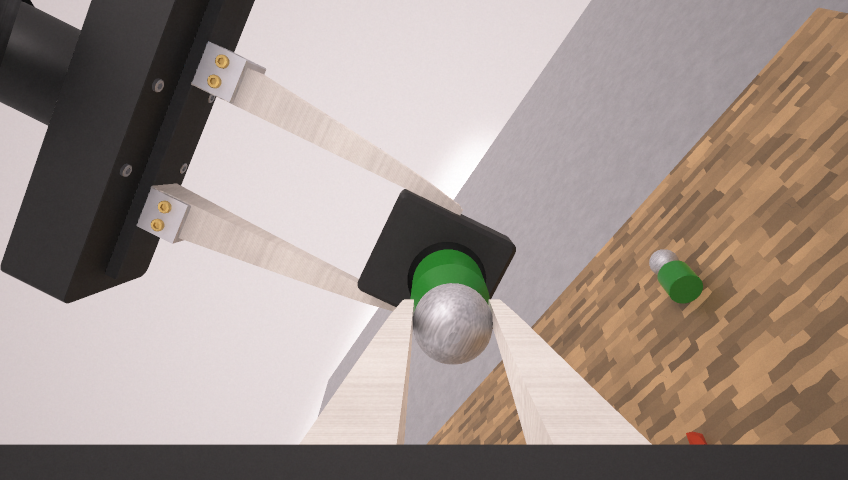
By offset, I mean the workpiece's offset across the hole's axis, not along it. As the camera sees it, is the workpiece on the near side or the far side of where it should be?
the near side
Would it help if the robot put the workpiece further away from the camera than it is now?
Yes
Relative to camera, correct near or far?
Far
